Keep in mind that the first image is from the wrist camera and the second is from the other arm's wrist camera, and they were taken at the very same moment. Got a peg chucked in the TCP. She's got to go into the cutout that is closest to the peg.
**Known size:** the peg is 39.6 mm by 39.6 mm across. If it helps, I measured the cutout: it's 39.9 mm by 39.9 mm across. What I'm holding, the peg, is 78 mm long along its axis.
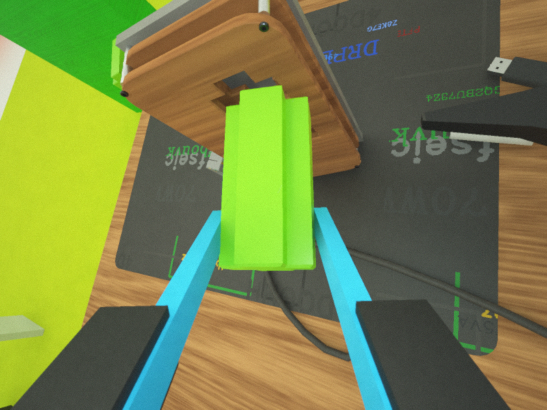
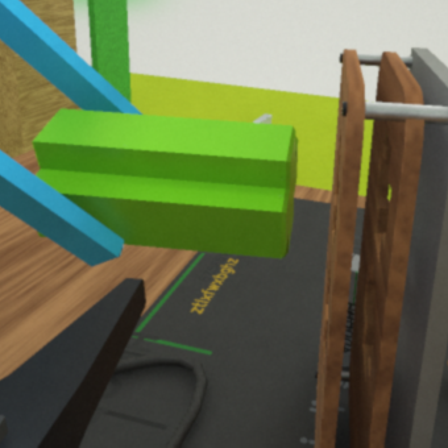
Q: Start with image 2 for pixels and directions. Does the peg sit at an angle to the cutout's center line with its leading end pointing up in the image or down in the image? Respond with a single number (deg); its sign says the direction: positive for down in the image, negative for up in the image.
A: 0
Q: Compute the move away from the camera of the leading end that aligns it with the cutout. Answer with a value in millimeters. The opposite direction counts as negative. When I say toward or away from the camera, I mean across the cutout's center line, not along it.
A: 16.1
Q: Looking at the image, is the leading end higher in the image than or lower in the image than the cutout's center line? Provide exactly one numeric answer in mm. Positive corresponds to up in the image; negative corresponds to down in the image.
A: -1.8
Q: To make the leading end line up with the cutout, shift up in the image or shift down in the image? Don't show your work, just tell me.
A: up
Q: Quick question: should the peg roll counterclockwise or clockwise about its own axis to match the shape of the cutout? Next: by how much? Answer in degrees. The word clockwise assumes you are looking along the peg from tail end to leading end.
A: 17° counterclockwise
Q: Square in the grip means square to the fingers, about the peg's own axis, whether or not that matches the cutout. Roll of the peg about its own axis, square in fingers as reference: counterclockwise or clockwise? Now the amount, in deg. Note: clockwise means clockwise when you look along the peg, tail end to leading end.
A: 10° counterclockwise
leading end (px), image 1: (270, 110)
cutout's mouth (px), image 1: (249, 100)
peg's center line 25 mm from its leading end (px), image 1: (269, 156)
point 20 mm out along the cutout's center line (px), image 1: (249, 132)
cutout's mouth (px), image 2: (336, 191)
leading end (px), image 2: (292, 193)
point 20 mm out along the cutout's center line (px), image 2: (279, 186)
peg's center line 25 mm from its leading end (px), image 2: (215, 186)
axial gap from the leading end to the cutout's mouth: 14.6 mm
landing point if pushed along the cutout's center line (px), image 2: (337, 196)
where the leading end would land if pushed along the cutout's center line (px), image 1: (269, 86)
